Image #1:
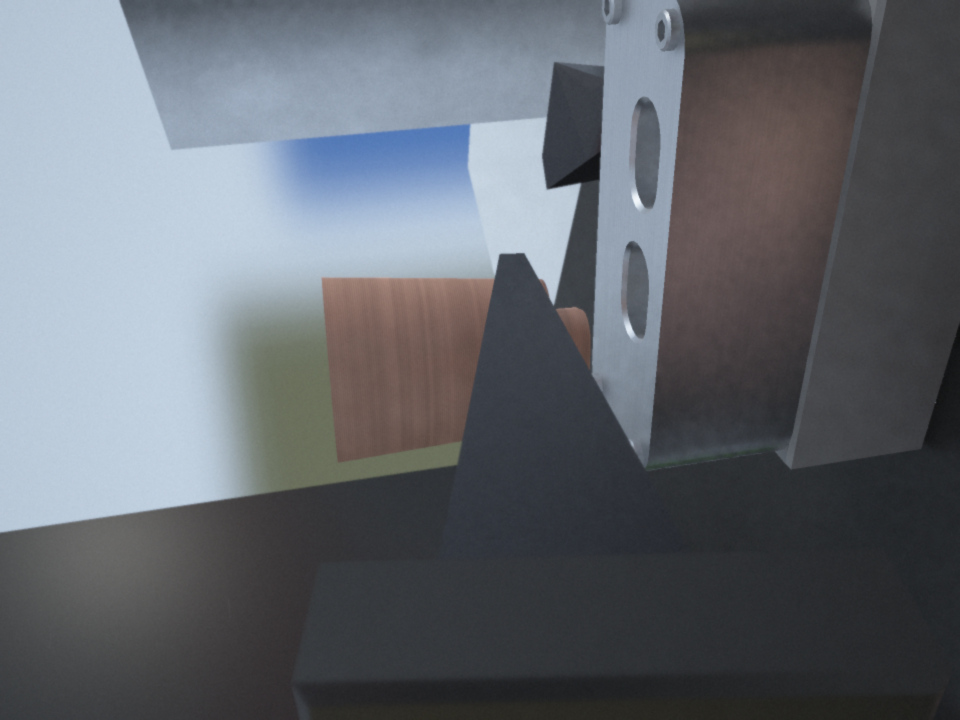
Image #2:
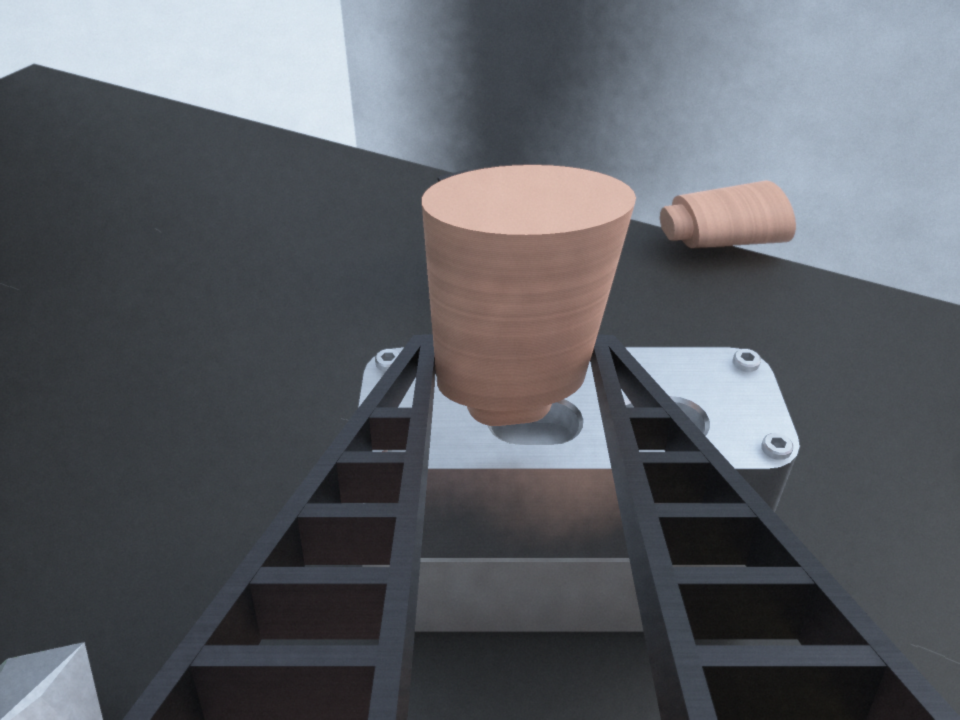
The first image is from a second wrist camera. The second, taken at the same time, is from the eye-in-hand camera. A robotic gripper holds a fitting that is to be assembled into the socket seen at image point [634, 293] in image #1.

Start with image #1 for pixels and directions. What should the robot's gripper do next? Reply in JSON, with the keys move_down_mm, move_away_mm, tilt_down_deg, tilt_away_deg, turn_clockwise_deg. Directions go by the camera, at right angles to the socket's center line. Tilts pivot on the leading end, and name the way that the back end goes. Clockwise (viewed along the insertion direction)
{"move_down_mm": -10.0, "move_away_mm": 4.8, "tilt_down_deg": 3, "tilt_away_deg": 1, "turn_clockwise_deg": 11}

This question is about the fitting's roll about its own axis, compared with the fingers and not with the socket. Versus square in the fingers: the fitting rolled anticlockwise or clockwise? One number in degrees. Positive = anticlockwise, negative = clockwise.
11

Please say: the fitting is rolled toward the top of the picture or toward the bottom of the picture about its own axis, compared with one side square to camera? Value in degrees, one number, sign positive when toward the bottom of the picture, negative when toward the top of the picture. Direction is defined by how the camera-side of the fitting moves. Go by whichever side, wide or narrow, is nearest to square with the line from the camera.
20
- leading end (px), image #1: [582, 351]
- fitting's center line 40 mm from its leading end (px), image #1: [373, 368]
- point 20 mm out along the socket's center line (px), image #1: [537, 304]
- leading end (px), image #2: [508, 406]
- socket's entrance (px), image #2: [534, 419]
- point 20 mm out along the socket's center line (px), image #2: [539, 351]
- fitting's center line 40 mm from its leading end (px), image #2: [526, 238]
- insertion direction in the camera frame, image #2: [0.00, 0.74, 0.67]
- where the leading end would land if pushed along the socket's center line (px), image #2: [507, 451]
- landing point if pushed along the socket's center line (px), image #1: [648, 342]

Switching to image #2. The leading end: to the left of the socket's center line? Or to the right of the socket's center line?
left

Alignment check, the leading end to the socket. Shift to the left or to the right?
right
